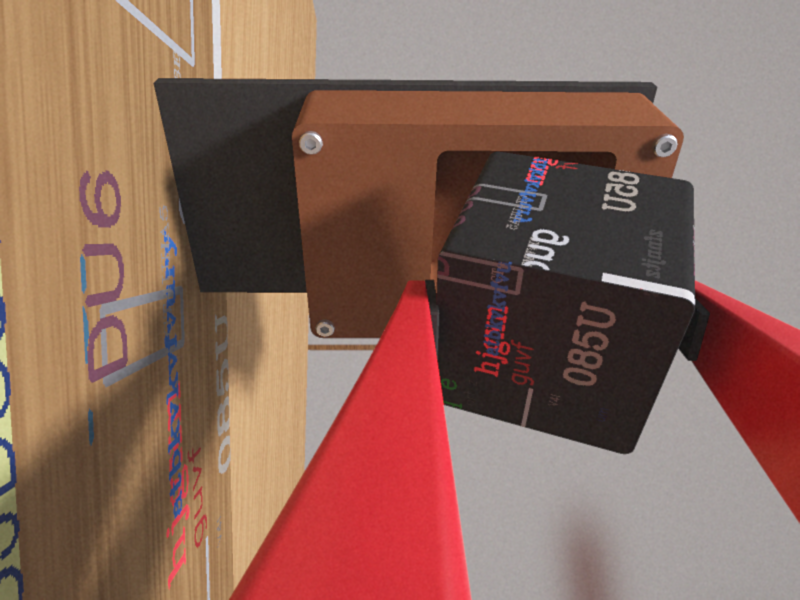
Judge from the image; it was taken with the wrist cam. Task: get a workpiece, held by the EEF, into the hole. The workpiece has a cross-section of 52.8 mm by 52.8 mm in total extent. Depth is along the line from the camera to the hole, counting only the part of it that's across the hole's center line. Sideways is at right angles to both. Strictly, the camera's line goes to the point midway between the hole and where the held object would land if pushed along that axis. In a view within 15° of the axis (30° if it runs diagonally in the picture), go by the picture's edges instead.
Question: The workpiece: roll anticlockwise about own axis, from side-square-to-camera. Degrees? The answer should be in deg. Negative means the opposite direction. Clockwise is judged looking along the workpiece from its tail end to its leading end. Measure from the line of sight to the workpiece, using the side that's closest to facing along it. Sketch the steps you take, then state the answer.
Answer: Across its leading end, its midline runs from (481, 229) to (666, 264)
Square to the camera, that would run from (481, 228) to (665, 266)
So it's rolled about 1° anticlockwise
Final answer: 1

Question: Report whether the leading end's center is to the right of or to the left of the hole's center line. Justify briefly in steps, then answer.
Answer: Leading end at (569, 246), hole at (516, 230)
Gap along the axis ≈ 19.1 mm
Pushed straight in, it lands at (555, 215)
Its miss has a component of 42.0 px to the right
Scale that way ≈ 3.25 px/mm
Offset = 42.0 / 3.25 = 12.9 mm
Final answer: Right

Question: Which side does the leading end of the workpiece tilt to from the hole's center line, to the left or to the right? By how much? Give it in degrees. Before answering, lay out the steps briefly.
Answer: Leading end at (569, 246)
30 mm back along its center line: (553, 312)
If it were straight, that would be at (598, 308)
The difference has a component of 43.4 px to the left
At about 4.11 px/mm, that's 43.4 / 4.11 = 10.6 mm
Its tail end leans asin(10.6 / 30) = 21° that way, so its leading end points to the right
Final answer: Right, 21°
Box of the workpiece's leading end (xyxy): [474, 149, 697, 332]
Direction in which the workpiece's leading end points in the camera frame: [0.35, -0.63, 0.70]
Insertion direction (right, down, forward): [0.00, -0.59, 0.81]
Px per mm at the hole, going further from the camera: 2.7
